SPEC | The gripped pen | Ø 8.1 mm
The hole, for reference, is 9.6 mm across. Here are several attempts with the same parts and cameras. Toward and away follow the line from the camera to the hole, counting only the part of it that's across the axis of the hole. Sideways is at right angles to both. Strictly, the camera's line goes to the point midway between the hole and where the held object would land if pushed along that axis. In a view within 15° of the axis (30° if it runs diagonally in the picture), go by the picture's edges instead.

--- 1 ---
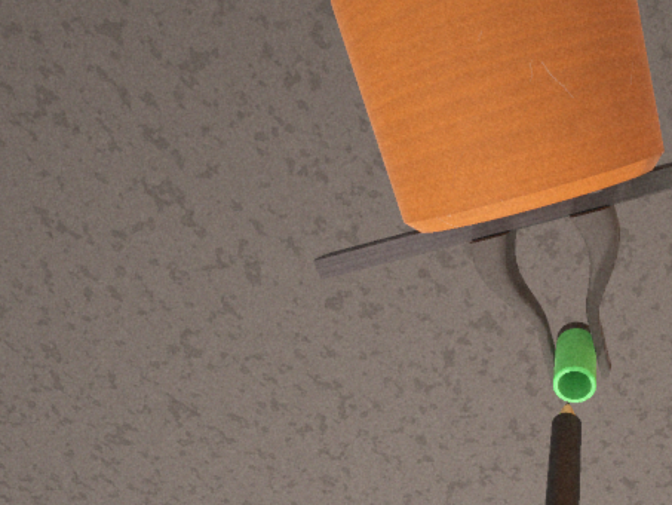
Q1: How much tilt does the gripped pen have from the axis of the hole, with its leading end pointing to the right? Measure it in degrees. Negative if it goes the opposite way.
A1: 0.0
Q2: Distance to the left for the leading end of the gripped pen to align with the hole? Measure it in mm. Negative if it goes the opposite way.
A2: -2
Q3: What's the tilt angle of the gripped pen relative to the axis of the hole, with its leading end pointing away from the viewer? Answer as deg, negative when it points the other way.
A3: 0.0
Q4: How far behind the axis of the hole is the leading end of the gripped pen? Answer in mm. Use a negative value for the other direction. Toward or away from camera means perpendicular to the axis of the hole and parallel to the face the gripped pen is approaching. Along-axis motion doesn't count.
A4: 5
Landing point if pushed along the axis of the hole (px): [568, 399]

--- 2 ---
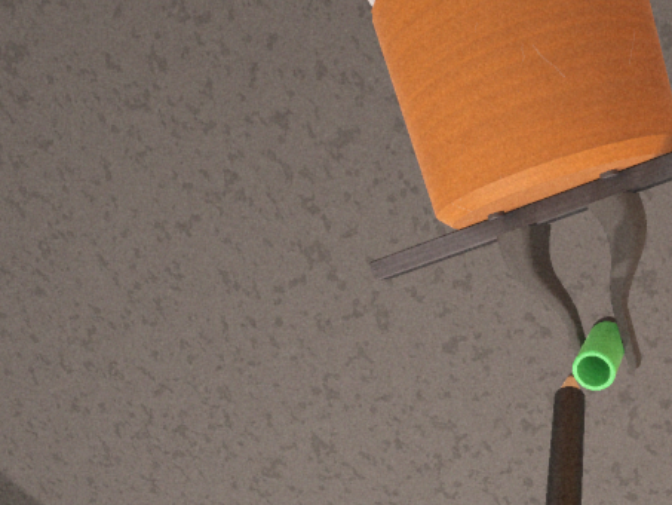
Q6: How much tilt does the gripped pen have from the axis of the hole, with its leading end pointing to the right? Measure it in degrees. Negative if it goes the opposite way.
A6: -14.9
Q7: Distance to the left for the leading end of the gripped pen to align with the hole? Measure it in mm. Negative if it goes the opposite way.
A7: -5
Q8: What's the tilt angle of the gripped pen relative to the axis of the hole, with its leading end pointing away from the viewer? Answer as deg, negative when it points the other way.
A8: -6.6
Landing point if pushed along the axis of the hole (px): [576, 364]

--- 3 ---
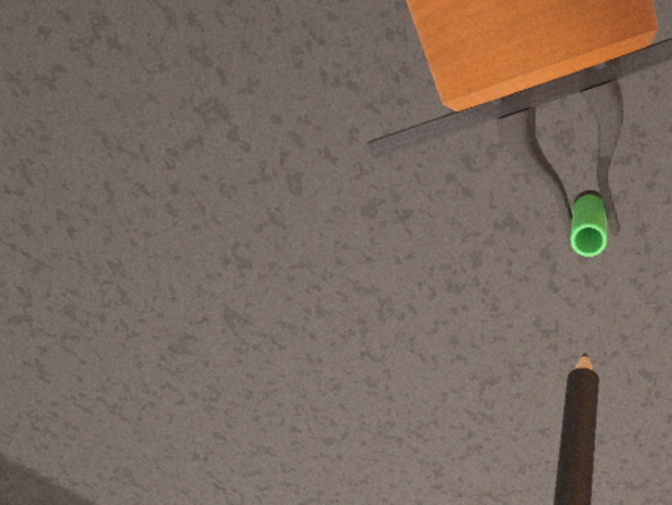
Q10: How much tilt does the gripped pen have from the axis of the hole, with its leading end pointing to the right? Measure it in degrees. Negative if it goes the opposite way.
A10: 1.9
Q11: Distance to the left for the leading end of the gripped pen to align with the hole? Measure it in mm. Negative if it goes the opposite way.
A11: 0
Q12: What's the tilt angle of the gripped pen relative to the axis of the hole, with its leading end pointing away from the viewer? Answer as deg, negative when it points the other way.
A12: -4.0
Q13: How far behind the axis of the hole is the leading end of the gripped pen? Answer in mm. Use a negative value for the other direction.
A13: -3
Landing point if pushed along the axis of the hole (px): [589, 232]

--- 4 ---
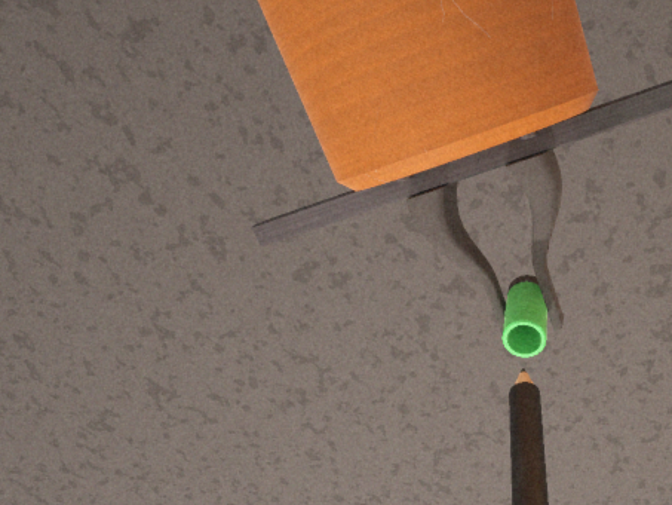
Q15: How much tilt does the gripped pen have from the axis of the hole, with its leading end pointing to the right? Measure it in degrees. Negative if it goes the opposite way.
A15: -4.7
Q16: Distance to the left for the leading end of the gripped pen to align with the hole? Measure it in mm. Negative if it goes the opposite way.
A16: 0
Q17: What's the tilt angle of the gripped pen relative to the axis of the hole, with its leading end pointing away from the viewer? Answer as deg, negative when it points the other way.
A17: -3.0
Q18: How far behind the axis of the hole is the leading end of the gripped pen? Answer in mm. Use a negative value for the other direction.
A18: 4
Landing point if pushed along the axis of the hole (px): [524, 350]

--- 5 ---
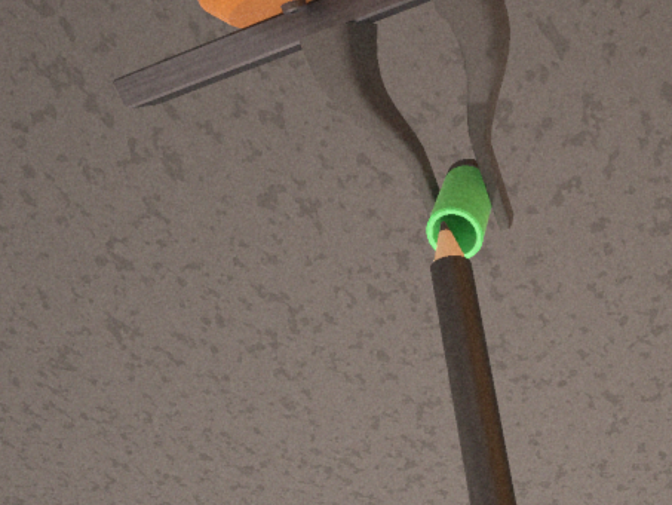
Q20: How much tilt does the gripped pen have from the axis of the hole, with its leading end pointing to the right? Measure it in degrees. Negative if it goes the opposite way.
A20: -24.6
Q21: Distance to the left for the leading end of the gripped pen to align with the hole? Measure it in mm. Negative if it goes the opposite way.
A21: -3
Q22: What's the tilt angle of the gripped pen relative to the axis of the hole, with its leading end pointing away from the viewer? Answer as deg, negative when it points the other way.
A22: -23.9
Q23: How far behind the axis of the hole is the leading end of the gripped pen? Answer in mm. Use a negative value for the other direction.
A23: -6
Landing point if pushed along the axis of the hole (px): [449, 205]

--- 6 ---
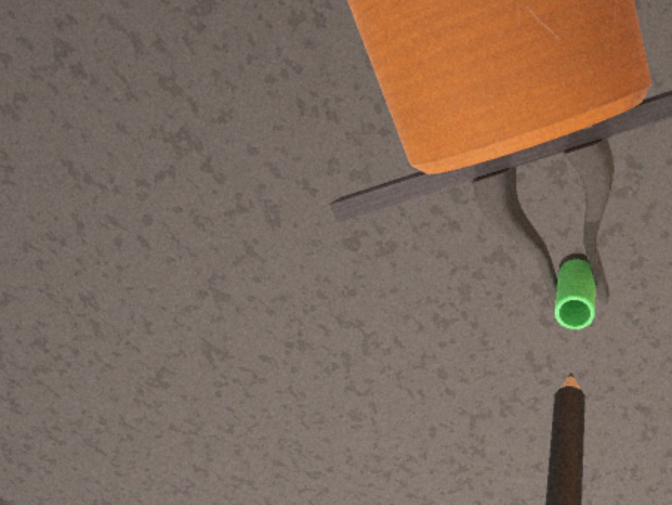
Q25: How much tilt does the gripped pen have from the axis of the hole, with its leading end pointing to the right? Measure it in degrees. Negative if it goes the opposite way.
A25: 0.0
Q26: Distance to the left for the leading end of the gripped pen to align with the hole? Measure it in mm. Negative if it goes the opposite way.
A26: 0
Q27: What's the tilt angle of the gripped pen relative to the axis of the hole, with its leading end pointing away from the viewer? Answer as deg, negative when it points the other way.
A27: 0.0
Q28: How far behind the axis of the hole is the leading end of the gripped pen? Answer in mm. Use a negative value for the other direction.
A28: 0
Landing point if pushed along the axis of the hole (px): [574, 313]

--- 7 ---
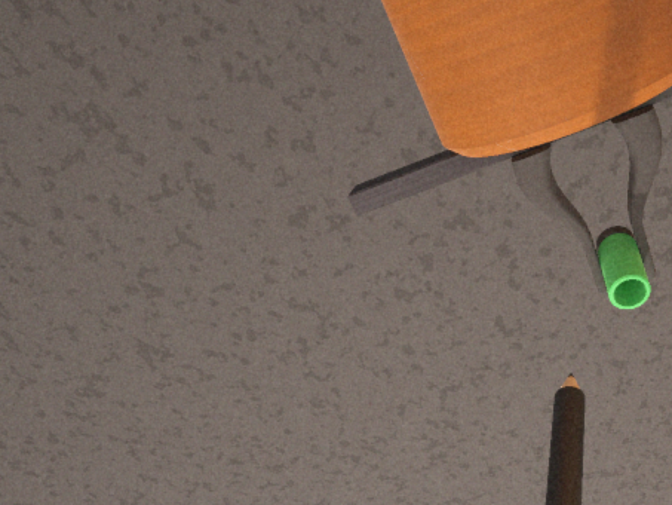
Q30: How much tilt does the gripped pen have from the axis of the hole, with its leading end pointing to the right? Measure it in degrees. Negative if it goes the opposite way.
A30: 8.1
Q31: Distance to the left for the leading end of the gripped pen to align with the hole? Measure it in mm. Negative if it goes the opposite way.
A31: -21
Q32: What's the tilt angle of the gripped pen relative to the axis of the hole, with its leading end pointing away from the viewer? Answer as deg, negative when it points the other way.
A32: 6.7
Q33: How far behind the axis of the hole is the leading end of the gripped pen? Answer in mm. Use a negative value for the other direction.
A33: 4
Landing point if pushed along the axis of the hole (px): [561, 320]

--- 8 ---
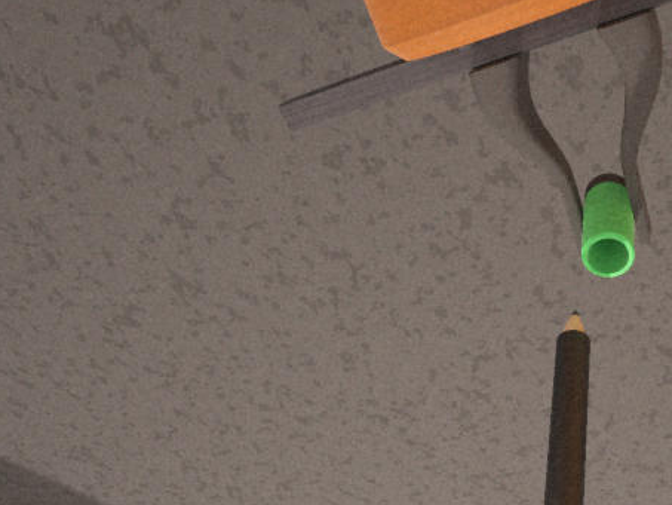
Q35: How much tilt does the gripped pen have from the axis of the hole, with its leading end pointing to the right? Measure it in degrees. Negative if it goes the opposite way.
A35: 0.2
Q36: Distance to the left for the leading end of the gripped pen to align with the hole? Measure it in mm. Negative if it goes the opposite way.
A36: -7
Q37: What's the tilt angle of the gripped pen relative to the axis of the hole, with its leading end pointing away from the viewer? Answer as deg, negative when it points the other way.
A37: -5.8
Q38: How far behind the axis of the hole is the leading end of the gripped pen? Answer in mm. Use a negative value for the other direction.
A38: 16
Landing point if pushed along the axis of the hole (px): [575, 310]
